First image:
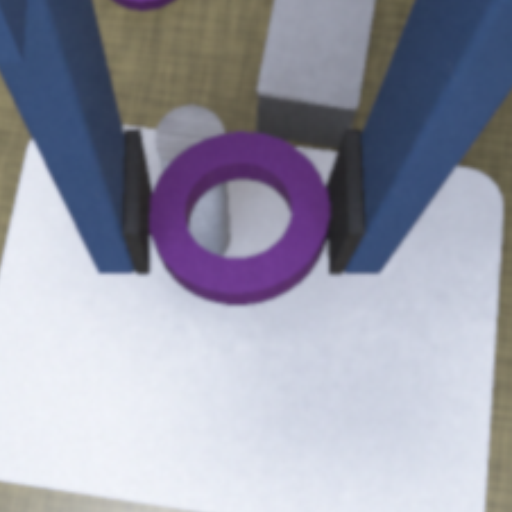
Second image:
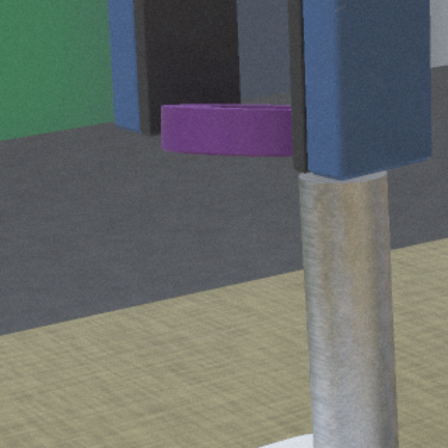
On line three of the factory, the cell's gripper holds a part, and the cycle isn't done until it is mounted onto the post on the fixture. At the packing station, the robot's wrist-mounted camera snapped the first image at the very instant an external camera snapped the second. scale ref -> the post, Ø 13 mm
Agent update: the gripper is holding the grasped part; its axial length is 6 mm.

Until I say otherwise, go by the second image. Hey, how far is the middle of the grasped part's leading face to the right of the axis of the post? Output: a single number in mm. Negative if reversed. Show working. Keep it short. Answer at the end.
Lower end at (275, 150), post at (342, 174)
Gap along the axis ≈ 7.9 mm
Pushed straight on, it lands at (278, 208)
Its miss has a component of 66.1 px to the left
Scale that way ≈ 7.14 px/mm
Offset = 66.1 / 7.14 = 9.3 mm
Final answer: -9.3

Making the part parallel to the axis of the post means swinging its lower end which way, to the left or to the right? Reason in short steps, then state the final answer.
Lower end at (275, 150)
10 mm back along its center line: (275, 75)
If it were straight, that would be at (270, 76)
The difference has a component of 4.9 px to the right
At about 7.61 px/mm, that's 4.9 / 7.61 = 0.6 mm
Its upper end leans asin(0.6 / 10) = 3° that way, so its lower end points to the left
Final answer: right

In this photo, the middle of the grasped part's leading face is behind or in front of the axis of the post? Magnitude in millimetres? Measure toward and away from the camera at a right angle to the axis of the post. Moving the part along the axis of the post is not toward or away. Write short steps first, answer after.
The second image: lower end at (275, 150), post at (342, 174)
The first image: lower end at (240, 224), post at (189, 137)
Let g be the gap along the axis, d the offset away from the second image's camera, and s the offset to the right in the second image
s ≈ -9.3 mm
In the second image it looks 3.6 mm out along the axis: 0.98 g + 0.2 d = 3.6
In the first image it looks 6.3 mm across the axis (right is positive): -0.66 d + 0.75 s = 6.3
Solving: g = 7.8 mm, d = -20.1 mm
Final answer: in front, 20.1 mm

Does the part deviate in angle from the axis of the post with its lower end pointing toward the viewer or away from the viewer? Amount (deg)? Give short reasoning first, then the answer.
Lower end at (275, 150)
10 mm back along its center line: (275, 75)
If it were straight, that would be at (270, 76)
The difference has a component of 1.5 px away from the viewer
At about 1.07 px/mm, that's 1.5 / 1.07 = 1.4 mm
Its upper end leans asin(1.4 / 10) = 8° that way, so its lower end points toward the viewer
Final answer: toward, 8°

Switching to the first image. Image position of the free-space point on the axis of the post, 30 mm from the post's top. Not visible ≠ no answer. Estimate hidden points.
(177, 54)

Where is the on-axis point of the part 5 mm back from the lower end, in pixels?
(238, 211)

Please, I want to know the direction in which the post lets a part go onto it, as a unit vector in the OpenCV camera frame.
[0.04, 0.27, 0.96]

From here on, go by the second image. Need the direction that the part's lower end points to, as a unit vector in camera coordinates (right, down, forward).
[-0.02, 1.00, 0.04]

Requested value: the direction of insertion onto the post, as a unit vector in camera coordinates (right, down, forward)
[0.04, 0.98, 0.19]

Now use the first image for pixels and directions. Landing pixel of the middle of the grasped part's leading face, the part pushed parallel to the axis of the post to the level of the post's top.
(240, 239)
